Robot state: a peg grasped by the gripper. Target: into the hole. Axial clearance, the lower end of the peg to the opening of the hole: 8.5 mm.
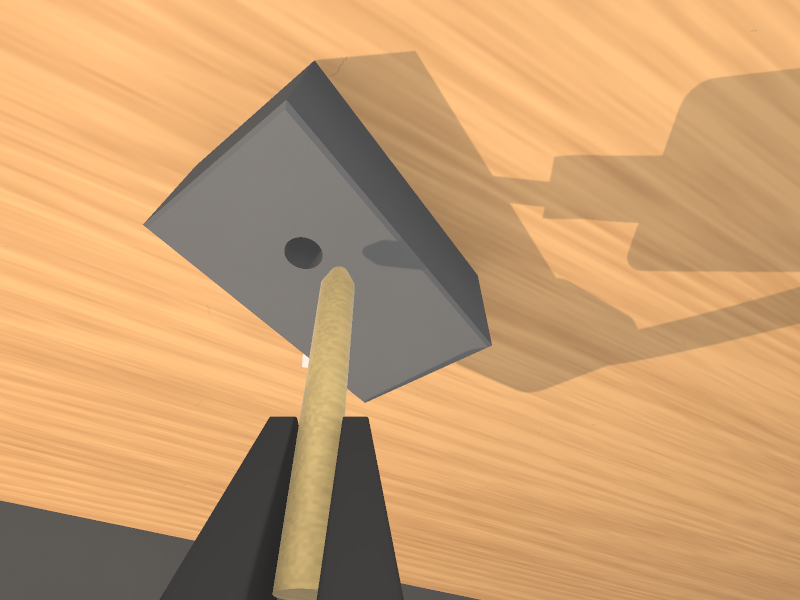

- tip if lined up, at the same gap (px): [297, 274]
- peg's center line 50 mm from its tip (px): [314, 490]
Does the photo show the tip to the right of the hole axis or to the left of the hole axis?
right
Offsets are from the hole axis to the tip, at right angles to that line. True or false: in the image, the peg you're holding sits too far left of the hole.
False
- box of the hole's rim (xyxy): [284, 237, 322, 269]
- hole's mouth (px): [303, 253]
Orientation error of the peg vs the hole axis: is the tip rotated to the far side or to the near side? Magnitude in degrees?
near side, 5°
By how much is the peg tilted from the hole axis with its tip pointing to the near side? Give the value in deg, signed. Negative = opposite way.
5
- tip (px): [339, 272]
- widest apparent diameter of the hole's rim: 39 px
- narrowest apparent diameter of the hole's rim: 31 px
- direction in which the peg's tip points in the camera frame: [-0.02, -0.72, 0.69]
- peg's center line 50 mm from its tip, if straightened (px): [299, 475]
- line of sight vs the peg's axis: 43°
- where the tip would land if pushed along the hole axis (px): [343, 252]
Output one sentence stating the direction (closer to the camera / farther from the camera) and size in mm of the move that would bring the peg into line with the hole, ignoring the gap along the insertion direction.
Move it 4 mm farther from the camera.
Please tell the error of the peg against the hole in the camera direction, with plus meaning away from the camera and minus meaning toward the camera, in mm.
-4 mm
